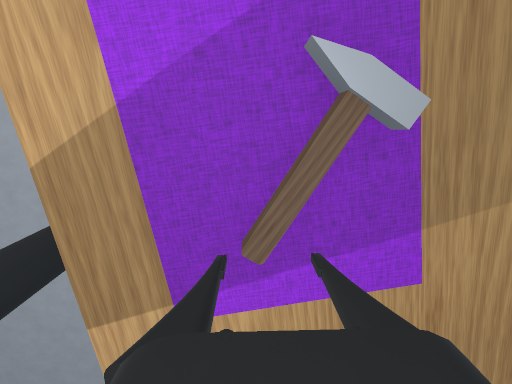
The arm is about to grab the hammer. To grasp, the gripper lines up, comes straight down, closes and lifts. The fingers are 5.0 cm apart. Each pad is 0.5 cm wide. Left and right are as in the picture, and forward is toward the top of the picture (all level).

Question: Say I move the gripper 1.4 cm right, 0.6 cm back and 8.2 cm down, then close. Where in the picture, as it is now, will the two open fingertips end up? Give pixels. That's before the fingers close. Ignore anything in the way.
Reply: (250, 219) and (305, 219)

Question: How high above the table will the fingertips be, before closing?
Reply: 1.5 cm

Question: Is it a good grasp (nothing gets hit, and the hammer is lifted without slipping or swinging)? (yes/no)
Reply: no
